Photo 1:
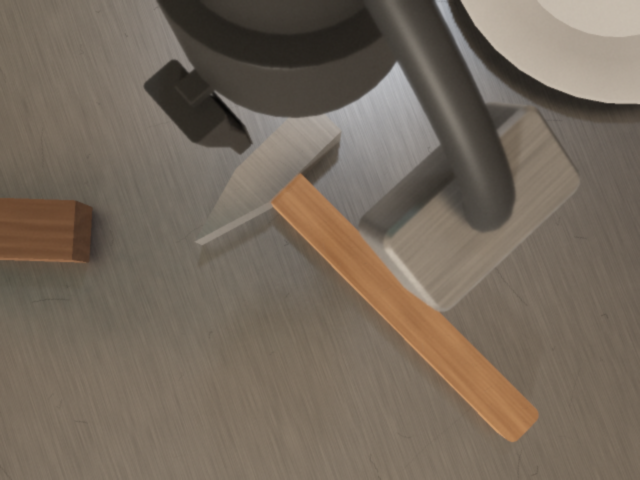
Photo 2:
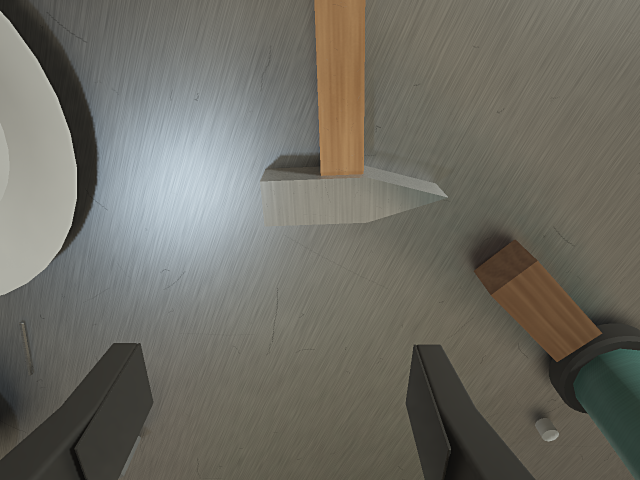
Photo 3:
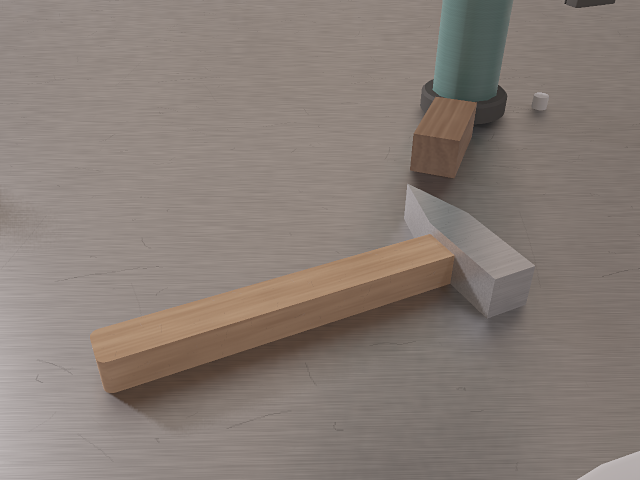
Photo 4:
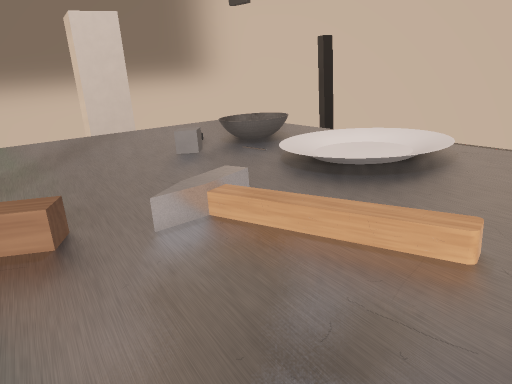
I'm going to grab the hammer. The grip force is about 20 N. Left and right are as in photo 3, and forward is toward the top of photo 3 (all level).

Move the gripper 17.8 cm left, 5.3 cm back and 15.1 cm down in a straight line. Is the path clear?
Yes.
